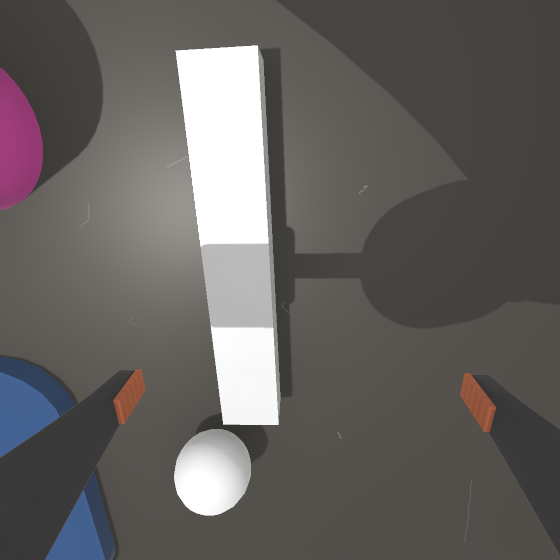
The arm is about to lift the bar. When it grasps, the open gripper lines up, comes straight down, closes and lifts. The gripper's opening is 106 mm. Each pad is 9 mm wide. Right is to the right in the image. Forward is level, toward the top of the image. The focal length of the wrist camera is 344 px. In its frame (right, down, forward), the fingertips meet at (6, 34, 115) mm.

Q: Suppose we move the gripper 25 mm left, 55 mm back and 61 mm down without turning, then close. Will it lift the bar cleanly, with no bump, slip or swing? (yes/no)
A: yes

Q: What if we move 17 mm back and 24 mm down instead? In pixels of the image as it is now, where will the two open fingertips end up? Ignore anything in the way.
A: (173, 377) and (427, 380)

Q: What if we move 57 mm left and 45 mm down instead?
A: (66, 315) and (290, 316)
